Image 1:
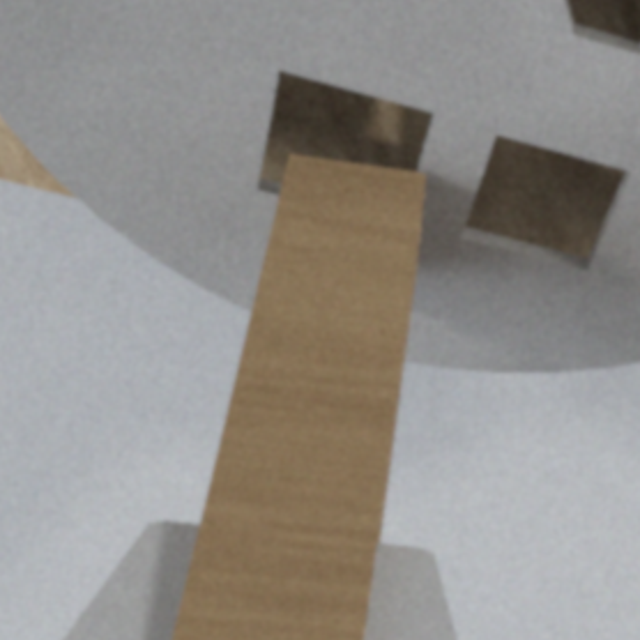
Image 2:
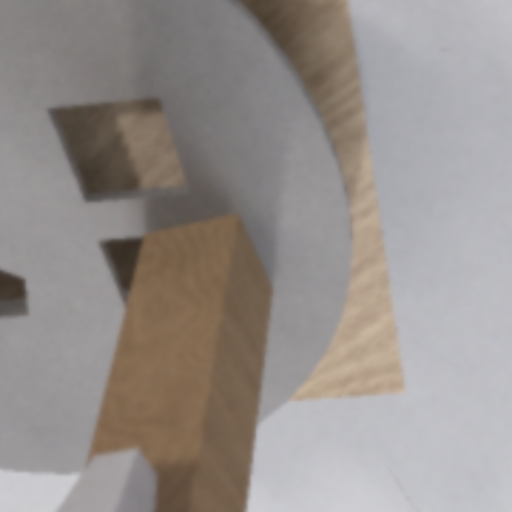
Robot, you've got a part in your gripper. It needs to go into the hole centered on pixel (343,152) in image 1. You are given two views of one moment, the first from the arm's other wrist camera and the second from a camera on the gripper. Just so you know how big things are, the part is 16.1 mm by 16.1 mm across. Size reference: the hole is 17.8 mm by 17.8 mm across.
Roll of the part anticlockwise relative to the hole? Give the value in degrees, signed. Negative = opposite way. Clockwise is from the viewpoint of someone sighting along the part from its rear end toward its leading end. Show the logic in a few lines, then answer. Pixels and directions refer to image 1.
Across its leading end, its midline runs from [293, 204] to [417, 221]
Matched to the hole, that would run from [294, 197] to [416, 228]
So it's rolled about 9° anticlockwise
Answer: 9
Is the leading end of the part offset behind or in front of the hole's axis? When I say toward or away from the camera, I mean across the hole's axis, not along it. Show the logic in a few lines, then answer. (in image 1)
Image 1: leading end at [356, 213], hole at [343, 152]
Image 2: leading end at [210, 259], hole at [166, 277]
Let g be the gap along the axis, d the offset away from image 1's camera, and s the offset to the right in image 1
s ≈ 2.8 mm
In image 1 it looks 6.8 mm out along the axis: 0.63 g + 0.78 d - 0.01 s = 6.8
In image 2 it looks -4.7 mm out along the axis: 0.67 g - 0.34 d - 0.66 s = -4.7
Solving: g = 0.1 mm, d = 8.6 mm
Answer: Behind
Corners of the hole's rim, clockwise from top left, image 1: [279, 70], [435, 113], [401, 226], [257, 189]
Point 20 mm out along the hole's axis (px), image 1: [320, 266]
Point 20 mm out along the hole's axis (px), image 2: [147, 362]
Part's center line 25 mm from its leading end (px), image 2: [191, 368]
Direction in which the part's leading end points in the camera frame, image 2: [0.00, -0.76, 0.65]
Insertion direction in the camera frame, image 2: [0.00, -0.76, 0.65]
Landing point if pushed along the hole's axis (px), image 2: [211, 259]
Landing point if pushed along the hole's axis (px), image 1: [356, 212]
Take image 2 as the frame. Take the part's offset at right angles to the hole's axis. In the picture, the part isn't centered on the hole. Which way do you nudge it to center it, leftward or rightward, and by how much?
Leftward, 6.6 mm
